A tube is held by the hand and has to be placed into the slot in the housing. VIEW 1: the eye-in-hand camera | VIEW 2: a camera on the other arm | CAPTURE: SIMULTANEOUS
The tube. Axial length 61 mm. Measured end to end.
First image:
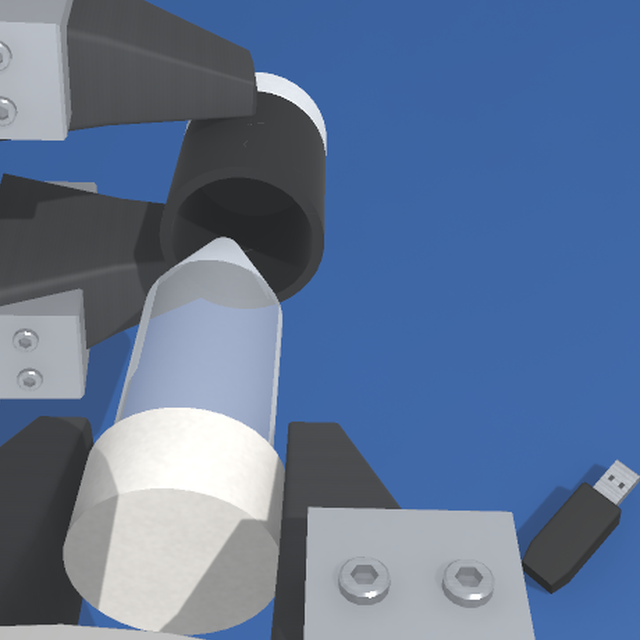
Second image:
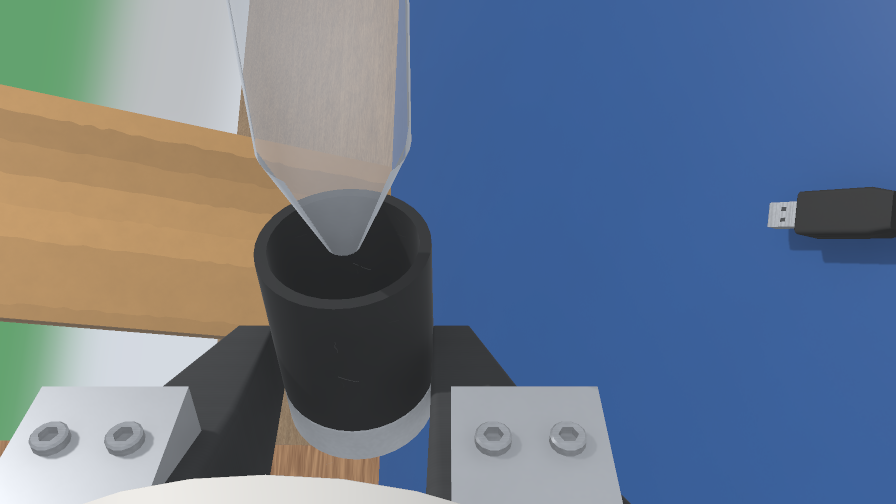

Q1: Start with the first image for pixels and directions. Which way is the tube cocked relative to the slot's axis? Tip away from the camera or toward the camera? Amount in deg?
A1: 1° toward
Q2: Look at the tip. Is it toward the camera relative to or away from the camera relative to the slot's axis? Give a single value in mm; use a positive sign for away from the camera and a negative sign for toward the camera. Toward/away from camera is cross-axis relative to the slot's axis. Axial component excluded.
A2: 1
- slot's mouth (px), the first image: (242, 241)
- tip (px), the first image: (224, 250)
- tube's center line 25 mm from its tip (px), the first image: (207, 353)
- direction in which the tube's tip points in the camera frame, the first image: [0.02, -0.59, 0.80]
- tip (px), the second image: (343, 243)
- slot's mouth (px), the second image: (343, 243)
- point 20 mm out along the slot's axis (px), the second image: (328, 125)
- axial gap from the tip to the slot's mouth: 2 mm
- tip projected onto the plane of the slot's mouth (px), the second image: (345, 256)
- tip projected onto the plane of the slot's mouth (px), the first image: (225, 242)
